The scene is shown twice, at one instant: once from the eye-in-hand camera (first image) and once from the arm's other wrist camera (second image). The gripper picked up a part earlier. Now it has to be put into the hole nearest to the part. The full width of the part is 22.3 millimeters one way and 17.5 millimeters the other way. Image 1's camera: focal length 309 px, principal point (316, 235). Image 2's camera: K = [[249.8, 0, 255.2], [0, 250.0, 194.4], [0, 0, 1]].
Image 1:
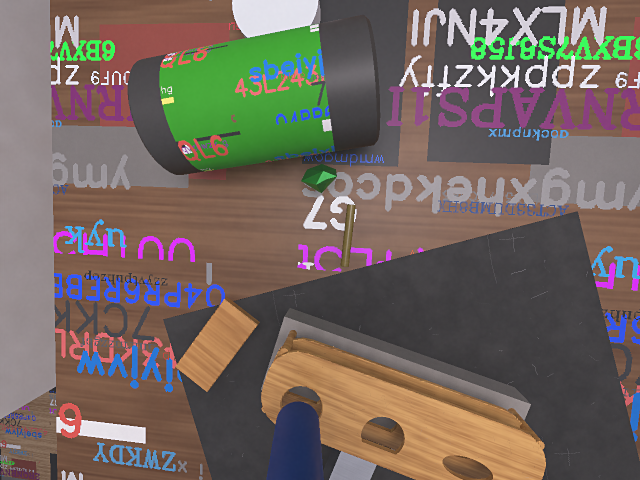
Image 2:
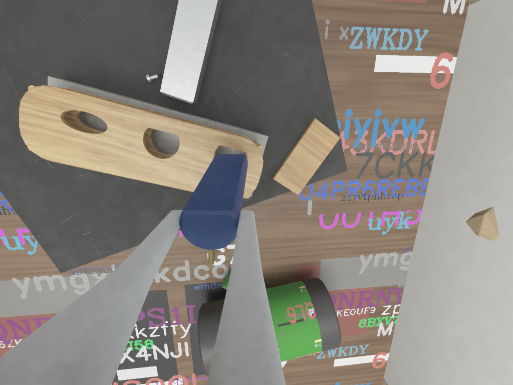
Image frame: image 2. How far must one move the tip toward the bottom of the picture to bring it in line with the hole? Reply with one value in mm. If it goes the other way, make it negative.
-0.4
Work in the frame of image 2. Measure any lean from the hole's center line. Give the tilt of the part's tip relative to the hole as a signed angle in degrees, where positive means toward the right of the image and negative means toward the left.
+8°
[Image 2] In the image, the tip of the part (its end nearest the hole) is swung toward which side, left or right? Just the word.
right
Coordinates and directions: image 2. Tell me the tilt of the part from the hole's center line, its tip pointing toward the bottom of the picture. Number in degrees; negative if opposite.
-6
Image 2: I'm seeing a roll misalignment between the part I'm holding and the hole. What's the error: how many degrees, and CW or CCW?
16° CCW
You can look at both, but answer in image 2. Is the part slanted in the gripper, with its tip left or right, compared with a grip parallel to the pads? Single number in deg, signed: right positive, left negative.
0
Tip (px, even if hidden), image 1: (297, 422)
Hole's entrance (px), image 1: (301, 406)
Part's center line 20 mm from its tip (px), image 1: (296, 447)
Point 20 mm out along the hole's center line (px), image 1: (295, 431)
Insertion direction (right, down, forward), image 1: [0.10, -0.07, 0.99]
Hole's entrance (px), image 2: (230, 158)
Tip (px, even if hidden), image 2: (231, 163)
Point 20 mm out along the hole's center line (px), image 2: (231, 164)
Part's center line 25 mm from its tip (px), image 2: (226, 176)
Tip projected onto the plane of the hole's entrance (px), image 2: (230, 159)
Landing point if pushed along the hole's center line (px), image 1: (301, 405)
